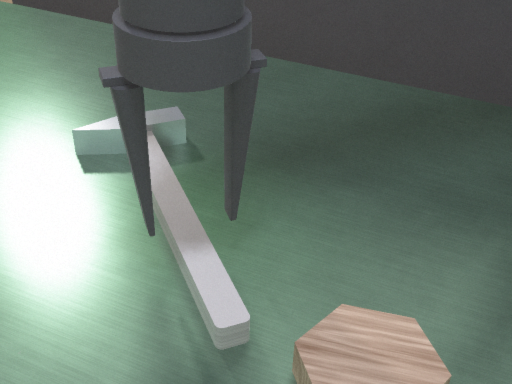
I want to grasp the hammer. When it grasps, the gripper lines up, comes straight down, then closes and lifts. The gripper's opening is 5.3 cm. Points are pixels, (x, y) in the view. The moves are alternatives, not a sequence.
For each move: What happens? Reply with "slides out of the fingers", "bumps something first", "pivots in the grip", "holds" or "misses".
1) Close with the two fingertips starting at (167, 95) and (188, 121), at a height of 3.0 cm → misses
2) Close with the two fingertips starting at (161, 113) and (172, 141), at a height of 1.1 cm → holds
